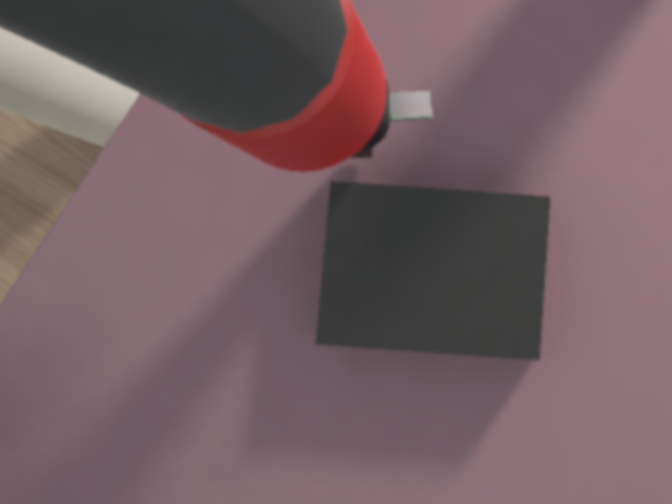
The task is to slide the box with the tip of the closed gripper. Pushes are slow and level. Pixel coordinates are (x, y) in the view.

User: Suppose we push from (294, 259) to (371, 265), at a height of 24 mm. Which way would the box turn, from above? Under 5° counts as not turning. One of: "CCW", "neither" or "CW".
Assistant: neither
